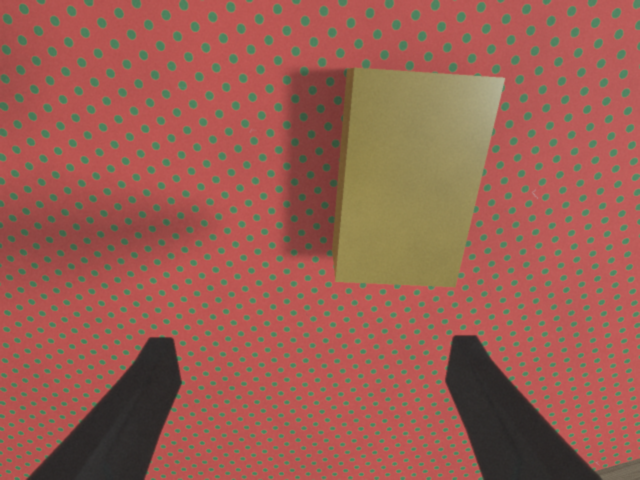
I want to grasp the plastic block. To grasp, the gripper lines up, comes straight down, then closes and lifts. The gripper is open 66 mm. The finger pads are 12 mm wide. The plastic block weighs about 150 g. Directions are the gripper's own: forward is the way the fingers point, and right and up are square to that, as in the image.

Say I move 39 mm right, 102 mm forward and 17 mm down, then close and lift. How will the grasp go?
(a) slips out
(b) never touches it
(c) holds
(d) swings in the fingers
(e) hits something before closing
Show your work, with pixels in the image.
Open fingertips: (326, 248) and (454, 247)
Their height above the table: 10 mm
Way in: clear.
The fingers overlap it by 24 mm from their tips.
Width at the pads: 56 mm
Once gripped, the pads press on it head-on.
Weight: about 150 g
Center of mass: (402, 180), 37 mm horizontally from the middle of where it's gripped
The pads can hold that.
Answer: c

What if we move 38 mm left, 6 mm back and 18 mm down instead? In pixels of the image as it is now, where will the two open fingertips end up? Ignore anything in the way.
(26, 433) and (293, 431)

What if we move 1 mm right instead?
(181, 360) and (450, 358)

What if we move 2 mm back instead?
(176, 365) and (450, 363)

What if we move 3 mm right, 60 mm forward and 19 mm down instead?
(239, 294) and (400, 294)

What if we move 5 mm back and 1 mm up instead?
(171, 371) and (454, 369)

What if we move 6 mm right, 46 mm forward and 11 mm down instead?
(240, 298) and (419, 297)

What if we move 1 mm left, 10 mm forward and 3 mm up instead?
(184, 323) and (431, 322)
